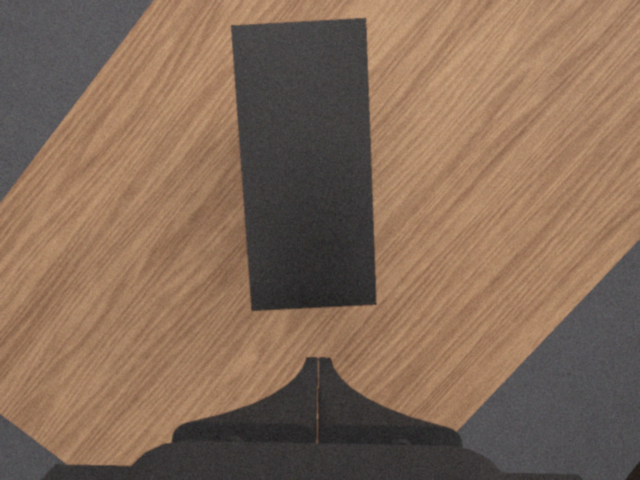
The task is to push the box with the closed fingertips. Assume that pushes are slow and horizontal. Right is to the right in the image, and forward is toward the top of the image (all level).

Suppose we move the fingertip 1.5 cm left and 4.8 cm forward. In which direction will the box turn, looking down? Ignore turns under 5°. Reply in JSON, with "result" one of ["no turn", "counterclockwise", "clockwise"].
{"result": "clockwise"}

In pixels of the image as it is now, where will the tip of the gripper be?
(282, 248)

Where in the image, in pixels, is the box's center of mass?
(310, 180)

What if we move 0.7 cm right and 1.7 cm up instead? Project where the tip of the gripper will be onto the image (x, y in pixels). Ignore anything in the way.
(337, 382)

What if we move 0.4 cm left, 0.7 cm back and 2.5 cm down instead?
(311, 352)

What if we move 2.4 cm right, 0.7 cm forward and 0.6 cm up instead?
(379, 350)

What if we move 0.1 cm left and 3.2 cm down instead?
(317, 333)
